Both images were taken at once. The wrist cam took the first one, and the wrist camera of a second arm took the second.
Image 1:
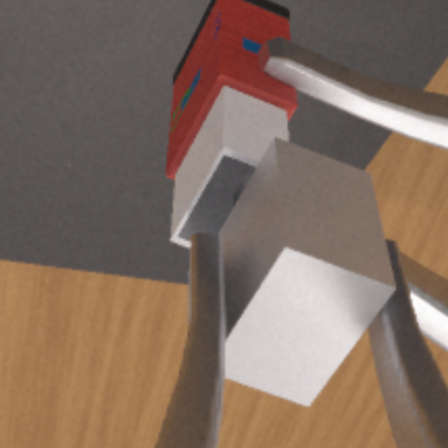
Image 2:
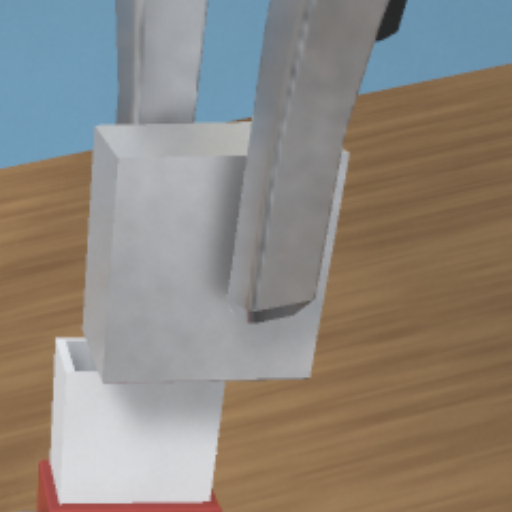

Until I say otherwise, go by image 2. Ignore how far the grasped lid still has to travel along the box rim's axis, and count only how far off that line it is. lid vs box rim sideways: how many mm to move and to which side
5.9 mm, left

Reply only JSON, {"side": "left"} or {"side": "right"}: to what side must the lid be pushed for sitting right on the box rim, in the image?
{"side": "left"}

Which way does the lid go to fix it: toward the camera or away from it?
Away from the camera, 5.5 mm.

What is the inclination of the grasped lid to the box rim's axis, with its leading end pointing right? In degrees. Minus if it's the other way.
0

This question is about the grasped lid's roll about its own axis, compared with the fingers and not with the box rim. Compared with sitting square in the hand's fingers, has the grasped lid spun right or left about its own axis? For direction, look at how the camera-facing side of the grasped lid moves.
left
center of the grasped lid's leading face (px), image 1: (285, 213)
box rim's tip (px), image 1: (229, 208)
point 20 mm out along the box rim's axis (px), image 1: (229, 298)
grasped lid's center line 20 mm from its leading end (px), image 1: (295, 308)
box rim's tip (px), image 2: (137, 354)
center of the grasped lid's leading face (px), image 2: (189, 355)
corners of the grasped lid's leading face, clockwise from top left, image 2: (82, 332), (268, 328), (309, 380), (102, 385)
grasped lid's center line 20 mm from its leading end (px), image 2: (209, 179)
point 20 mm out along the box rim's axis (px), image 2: (152, 188)
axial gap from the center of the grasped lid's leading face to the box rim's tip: 2.6 mm
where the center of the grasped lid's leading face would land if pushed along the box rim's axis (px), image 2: (187, 376)
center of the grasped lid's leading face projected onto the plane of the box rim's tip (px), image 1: (284, 202)
